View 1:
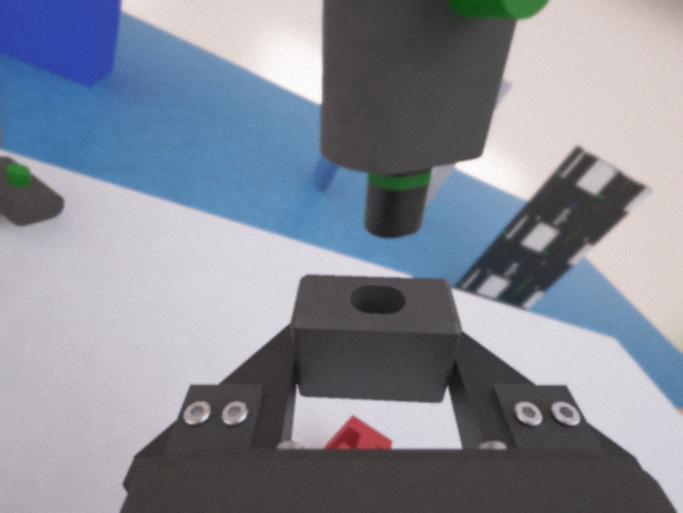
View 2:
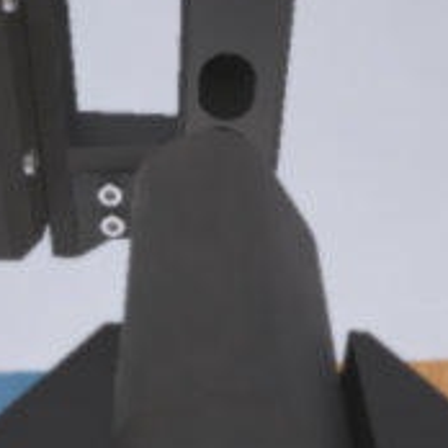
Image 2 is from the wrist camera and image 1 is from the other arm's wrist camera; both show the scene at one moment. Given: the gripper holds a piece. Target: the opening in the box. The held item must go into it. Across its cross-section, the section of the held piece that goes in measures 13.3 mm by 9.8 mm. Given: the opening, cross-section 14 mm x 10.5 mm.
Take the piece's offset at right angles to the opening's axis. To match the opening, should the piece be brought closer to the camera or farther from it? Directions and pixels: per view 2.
Closer
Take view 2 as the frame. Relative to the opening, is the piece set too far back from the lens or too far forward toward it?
Too far back from the lens, 2.1 mm.
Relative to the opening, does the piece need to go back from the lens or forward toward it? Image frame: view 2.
Forward toward the lens, 2.1 mm.
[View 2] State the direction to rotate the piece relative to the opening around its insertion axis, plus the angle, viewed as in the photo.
clockwise, 32°
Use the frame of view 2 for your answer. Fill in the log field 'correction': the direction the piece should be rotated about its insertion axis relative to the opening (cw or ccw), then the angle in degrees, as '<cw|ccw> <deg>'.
cw 32
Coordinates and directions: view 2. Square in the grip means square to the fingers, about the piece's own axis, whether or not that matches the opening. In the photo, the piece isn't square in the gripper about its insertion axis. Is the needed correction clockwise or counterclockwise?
Clockwise
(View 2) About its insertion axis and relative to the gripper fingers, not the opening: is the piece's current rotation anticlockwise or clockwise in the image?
anticlockwise
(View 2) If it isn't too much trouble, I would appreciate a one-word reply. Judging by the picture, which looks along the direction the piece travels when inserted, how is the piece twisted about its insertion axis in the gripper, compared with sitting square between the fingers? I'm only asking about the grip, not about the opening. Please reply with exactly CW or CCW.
CCW
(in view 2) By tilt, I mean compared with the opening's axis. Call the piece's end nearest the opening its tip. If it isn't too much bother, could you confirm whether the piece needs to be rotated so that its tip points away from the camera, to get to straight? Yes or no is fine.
Yes
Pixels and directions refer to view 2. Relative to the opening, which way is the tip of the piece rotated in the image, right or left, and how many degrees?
Left, 3 degrees
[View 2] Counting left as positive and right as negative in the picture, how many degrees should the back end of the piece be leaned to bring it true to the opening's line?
3°
